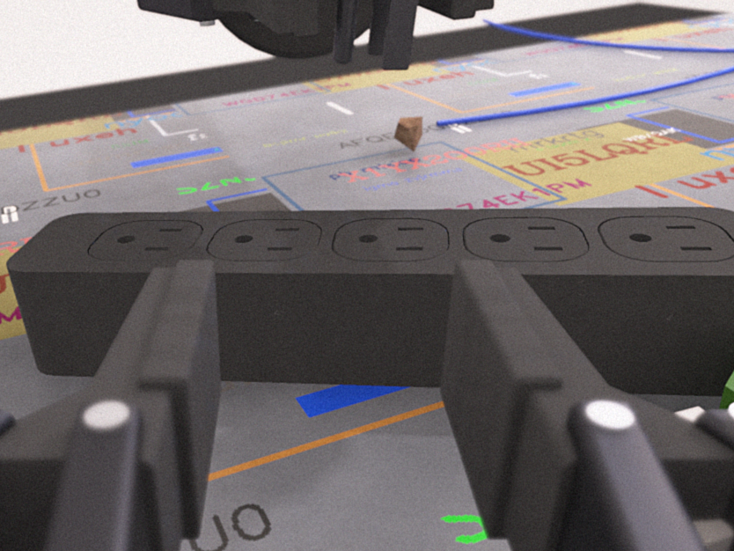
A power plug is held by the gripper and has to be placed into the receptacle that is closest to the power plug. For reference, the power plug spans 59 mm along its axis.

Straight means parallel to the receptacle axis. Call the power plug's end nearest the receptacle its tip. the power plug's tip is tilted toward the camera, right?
no
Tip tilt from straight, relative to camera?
4° away from the camera.
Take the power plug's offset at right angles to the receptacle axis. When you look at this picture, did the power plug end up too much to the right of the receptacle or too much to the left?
left
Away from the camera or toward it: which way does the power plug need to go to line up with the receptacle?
toward
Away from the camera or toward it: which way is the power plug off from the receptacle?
away
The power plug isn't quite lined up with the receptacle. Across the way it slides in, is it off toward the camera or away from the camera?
away
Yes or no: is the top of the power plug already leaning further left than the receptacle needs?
no
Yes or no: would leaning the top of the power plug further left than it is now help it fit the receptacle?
yes
